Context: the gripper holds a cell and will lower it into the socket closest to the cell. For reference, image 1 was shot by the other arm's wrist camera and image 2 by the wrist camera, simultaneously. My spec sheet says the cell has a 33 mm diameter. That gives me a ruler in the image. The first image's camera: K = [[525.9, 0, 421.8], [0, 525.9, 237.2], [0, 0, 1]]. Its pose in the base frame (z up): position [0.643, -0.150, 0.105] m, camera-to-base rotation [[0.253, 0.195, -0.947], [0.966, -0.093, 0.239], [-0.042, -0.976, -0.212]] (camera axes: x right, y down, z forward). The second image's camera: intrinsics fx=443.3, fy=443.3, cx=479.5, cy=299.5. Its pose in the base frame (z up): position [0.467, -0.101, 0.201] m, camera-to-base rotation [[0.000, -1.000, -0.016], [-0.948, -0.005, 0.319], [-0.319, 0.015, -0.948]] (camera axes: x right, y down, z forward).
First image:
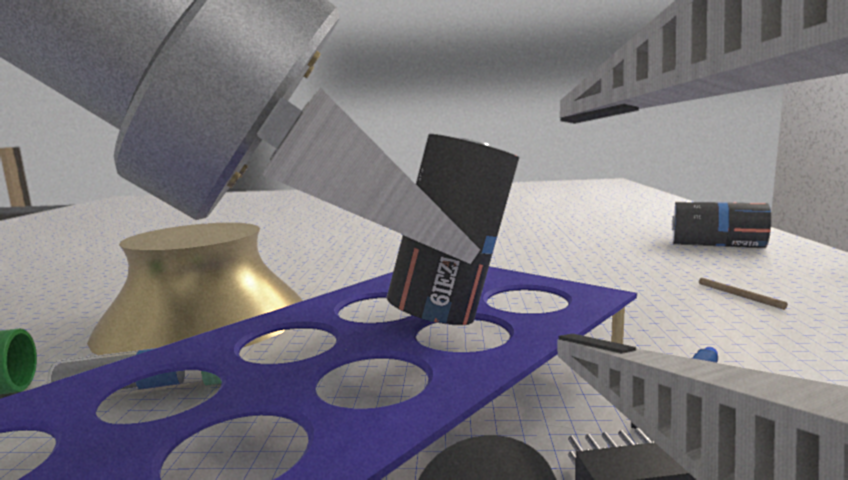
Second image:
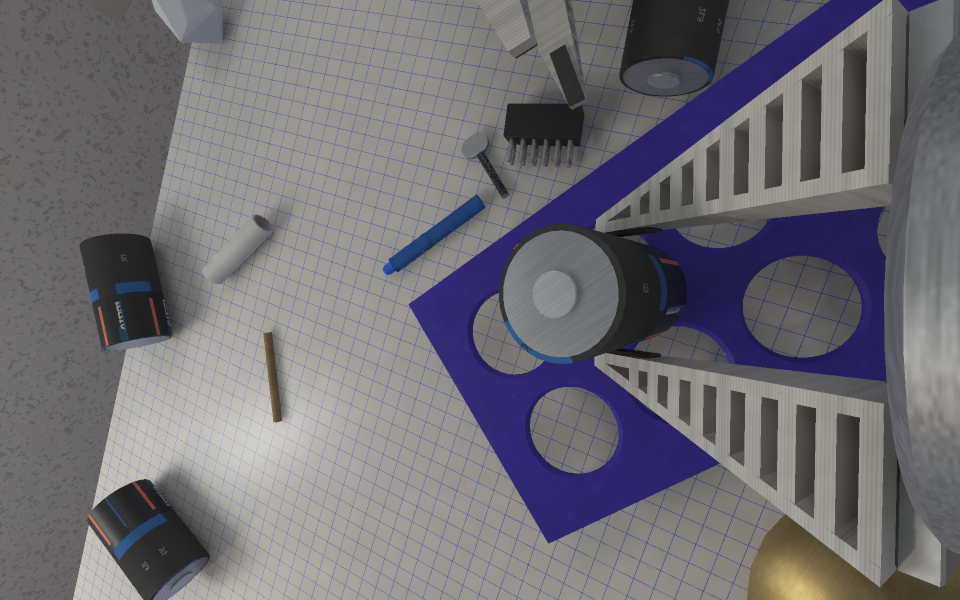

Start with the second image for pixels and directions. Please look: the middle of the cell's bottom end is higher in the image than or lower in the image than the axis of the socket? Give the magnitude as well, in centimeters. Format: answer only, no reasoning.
Lower, 0.8 cm

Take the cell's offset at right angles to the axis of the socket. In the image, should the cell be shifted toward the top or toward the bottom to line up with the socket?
Toward the top

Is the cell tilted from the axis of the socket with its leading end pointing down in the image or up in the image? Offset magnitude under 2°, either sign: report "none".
none

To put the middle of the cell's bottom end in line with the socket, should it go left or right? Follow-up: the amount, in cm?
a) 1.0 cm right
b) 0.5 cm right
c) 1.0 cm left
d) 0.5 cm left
c
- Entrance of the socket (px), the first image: (462, 330)
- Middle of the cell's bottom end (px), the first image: (430, 309)
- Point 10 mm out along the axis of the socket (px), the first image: (461, 303)
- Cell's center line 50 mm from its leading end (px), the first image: (465, 175)
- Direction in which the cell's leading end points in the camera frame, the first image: [-0.25, 0.96, 0.12]
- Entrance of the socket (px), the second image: (607, 270)
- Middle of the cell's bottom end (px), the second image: (635, 291)
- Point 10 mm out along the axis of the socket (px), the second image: (606, 269)
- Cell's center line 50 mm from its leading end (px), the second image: (575, 293)
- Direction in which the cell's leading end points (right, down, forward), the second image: [0.59, -0.02, 0.81]
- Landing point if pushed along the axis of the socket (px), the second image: (635, 292)
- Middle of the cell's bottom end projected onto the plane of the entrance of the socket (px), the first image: (430, 326)

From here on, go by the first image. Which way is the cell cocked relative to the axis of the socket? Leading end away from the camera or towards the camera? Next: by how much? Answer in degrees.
Towards, 6°

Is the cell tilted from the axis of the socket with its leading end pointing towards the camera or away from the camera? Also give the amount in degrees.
Towards, 6°

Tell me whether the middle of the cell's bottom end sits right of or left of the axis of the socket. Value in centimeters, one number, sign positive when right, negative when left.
-1.1

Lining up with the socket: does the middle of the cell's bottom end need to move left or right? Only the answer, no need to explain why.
Right
